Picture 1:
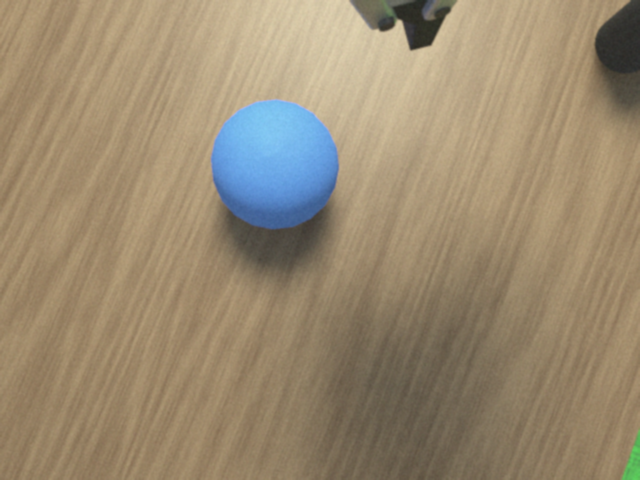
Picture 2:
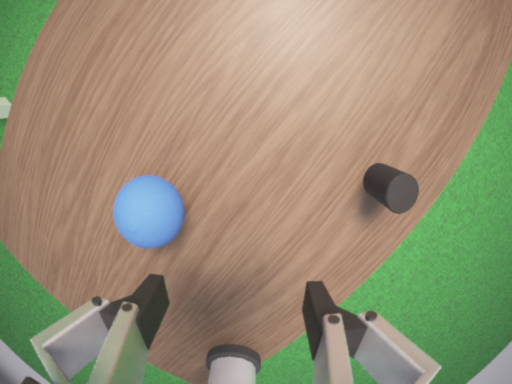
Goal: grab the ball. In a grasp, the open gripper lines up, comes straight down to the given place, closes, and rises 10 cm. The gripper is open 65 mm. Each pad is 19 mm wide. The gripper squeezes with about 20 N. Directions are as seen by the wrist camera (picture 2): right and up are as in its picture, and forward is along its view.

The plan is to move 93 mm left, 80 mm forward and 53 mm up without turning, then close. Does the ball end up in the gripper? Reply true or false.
false

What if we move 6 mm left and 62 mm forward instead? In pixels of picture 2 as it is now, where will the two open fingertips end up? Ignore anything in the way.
(188, 257) and (278, 260)

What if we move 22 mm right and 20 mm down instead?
(212, 329) and (342, 328)

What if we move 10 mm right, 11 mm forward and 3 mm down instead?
(191, 288) and (317, 291)

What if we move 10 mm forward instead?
(173, 283) and (300, 288)
